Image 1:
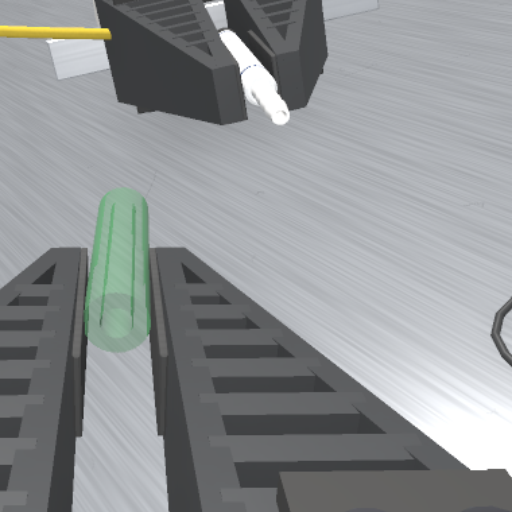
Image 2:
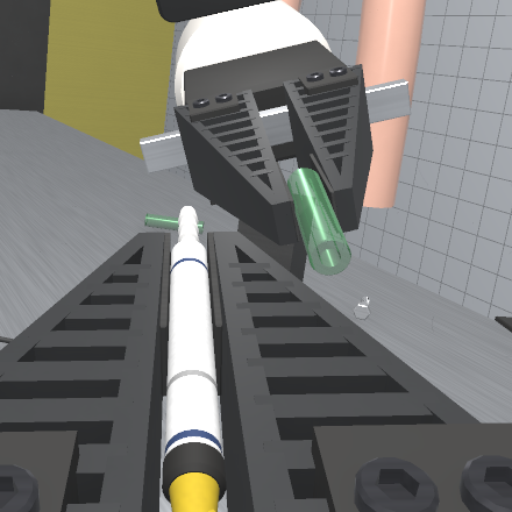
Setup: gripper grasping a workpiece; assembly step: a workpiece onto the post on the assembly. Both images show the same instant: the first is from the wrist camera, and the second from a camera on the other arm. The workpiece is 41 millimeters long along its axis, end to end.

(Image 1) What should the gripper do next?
Shift the workpiece 32.1 mm right and 7.8 mm toward the camera. Then push it straight on.
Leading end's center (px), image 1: [123, 210]
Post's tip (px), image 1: [280, 116]
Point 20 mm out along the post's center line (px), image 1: [307, 152]
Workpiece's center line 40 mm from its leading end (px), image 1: [116, 318]
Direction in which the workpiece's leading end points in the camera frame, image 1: [0.00, -0.38, 0.93]
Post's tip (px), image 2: [187, 212]
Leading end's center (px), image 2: [330, 257]
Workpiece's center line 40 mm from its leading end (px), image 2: [304, 185]
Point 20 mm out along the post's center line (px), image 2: [187, 178]
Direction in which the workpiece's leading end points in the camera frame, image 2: [0.00, 0.42, -0.91]
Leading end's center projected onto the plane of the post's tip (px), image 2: [330, 258]
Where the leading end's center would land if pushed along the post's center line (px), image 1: [123, 209]
